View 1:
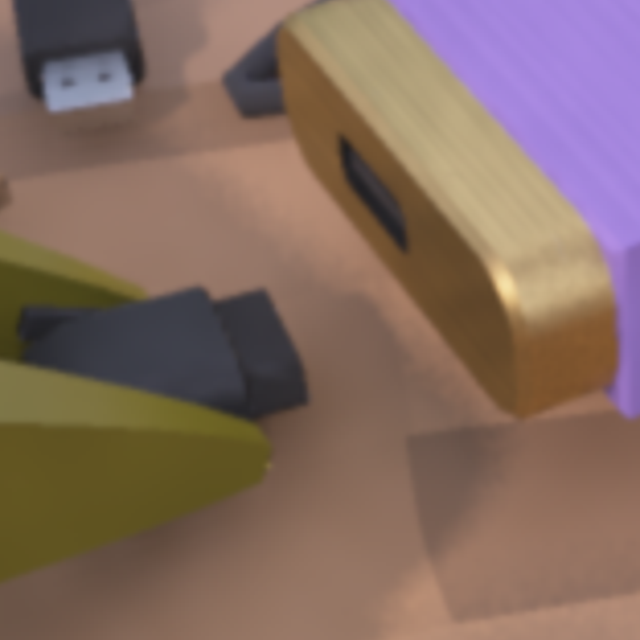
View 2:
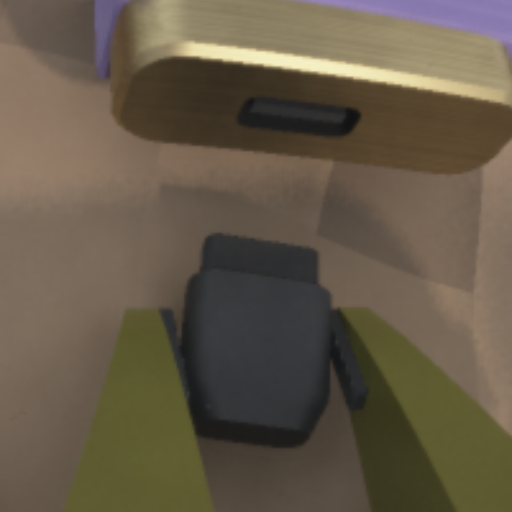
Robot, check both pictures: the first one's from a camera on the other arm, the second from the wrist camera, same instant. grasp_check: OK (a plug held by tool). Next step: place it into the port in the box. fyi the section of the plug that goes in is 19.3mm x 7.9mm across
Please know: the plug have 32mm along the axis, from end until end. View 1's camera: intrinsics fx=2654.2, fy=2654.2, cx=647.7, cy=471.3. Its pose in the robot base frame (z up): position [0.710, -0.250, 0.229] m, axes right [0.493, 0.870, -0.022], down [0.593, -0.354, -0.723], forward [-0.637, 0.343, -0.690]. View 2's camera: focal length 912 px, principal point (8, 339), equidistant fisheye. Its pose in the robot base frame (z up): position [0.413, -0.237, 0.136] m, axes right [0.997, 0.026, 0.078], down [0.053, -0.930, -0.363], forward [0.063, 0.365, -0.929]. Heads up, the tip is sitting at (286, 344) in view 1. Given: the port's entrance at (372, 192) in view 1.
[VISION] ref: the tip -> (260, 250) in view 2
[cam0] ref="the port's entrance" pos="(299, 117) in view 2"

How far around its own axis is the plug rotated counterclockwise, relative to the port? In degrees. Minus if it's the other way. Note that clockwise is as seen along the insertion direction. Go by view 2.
+5
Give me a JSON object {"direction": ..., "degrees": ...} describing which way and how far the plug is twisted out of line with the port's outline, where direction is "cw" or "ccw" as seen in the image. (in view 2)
{"direction": "ccw", "degrees": 5}
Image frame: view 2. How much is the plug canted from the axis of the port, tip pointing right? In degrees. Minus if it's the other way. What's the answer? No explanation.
+7
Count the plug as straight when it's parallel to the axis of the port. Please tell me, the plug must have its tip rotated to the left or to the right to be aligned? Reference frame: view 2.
To the left.
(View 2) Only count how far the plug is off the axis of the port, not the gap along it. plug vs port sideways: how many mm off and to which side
9.1 mm, left
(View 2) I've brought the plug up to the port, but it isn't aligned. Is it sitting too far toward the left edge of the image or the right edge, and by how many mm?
The left edge, 9.1 mm
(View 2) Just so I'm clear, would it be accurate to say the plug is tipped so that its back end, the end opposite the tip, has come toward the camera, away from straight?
Yes
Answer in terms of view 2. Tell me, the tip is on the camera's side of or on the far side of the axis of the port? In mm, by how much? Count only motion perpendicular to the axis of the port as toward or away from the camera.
Far side, 17.7 mm
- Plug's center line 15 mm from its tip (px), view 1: (172, 376)
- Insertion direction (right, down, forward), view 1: [0.87, -0.35, 0.34]
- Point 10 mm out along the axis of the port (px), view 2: (308, 172)
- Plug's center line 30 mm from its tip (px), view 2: (250, 423)
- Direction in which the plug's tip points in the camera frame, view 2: [0.16, -0.92, 0.37]
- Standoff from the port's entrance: 13.4 mm
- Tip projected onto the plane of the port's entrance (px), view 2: (252, 181)
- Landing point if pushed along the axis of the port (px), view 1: (382, 309)
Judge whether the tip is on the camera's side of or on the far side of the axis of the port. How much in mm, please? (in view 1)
Far side, 13.9 mm
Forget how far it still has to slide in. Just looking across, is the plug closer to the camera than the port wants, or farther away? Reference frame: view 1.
farther away
